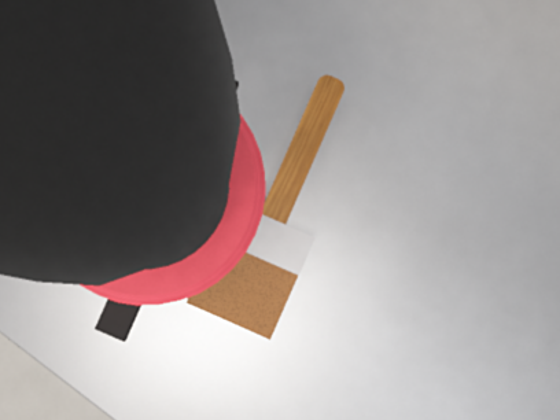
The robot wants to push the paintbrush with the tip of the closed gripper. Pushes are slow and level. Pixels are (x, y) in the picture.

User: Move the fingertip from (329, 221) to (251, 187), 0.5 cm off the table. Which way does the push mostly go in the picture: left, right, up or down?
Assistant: left

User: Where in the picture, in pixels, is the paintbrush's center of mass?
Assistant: (268, 228)

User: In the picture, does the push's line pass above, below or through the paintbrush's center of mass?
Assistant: Above it

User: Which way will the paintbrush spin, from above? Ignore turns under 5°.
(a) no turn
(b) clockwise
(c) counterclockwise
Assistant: c
